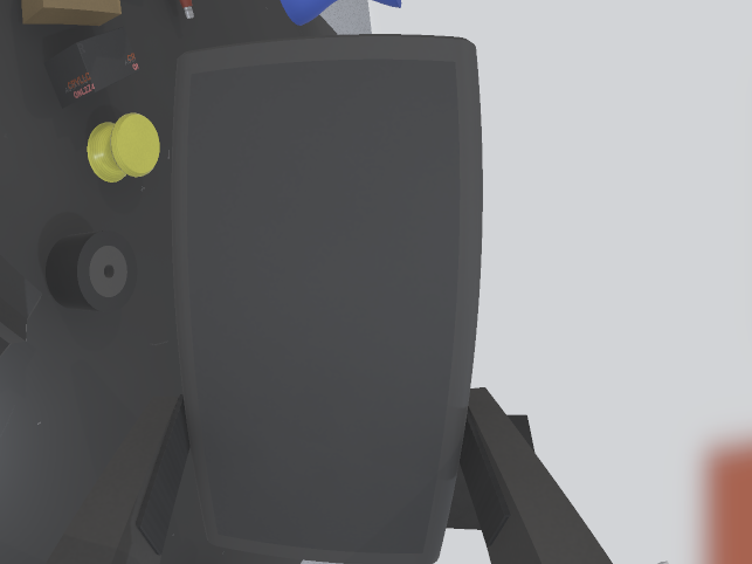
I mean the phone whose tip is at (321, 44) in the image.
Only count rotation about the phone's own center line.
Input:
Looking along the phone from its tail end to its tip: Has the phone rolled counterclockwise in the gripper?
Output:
yes
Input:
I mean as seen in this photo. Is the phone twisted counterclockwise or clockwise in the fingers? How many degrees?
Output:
counterclockwise, 8.5°
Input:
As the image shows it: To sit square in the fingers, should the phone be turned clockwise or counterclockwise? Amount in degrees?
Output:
clockwise, 8.5°
